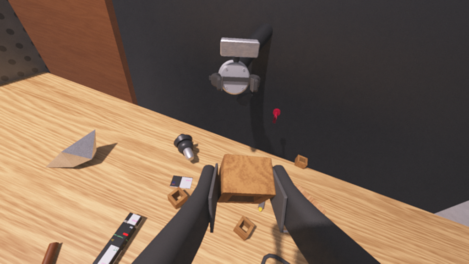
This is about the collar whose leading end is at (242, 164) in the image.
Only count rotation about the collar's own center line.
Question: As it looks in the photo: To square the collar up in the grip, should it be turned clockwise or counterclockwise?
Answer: Counterclockwise
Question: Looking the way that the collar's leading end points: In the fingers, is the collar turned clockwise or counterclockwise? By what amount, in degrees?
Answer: 11° clockwise
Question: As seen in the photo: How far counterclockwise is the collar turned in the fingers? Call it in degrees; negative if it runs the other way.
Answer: -11
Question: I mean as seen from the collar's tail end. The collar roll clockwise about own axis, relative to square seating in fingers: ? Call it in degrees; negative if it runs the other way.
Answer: +11
